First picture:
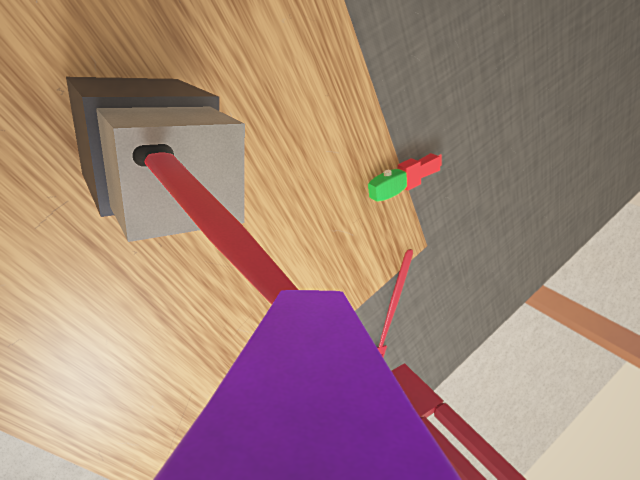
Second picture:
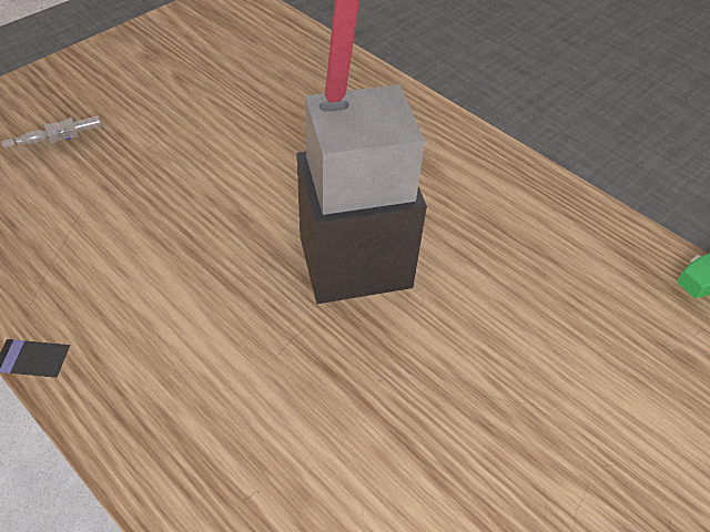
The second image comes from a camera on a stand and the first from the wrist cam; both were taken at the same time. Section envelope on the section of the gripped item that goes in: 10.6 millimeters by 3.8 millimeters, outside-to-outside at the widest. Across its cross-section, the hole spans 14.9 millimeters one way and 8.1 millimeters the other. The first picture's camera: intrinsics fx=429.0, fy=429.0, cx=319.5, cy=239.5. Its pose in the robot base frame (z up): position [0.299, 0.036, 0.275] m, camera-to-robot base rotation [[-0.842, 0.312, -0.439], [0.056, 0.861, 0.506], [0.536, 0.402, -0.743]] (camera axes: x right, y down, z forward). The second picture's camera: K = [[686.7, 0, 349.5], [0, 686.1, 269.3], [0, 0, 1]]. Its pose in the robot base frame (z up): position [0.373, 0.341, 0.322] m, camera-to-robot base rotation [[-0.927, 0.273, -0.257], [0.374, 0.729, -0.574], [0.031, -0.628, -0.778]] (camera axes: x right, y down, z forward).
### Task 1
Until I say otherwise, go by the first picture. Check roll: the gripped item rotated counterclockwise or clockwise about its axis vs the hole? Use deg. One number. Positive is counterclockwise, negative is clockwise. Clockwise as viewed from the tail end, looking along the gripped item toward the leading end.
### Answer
4
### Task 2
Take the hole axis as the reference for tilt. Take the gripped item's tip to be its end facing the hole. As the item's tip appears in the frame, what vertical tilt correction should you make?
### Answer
Tip tilted down
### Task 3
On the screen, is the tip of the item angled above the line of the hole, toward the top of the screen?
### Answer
Yes
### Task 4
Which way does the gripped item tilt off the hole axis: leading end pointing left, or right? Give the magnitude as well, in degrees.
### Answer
Left, 3°
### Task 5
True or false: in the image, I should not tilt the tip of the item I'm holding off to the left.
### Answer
True
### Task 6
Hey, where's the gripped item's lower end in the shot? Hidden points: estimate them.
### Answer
(156, 156)
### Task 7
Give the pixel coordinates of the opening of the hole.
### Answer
(153, 155)
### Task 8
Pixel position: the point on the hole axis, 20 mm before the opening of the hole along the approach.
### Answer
(168, 170)
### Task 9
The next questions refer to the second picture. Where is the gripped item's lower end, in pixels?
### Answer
(334, 100)
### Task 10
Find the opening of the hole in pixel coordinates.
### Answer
(334, 105)
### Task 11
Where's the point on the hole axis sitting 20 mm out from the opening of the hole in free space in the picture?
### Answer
(334, 70)
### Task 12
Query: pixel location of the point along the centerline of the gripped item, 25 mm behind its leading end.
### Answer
(339, 59)
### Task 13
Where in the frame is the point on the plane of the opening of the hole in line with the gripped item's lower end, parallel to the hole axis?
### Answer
(334, 105)
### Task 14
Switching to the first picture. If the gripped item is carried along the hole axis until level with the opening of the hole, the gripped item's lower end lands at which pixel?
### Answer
(154, 154)
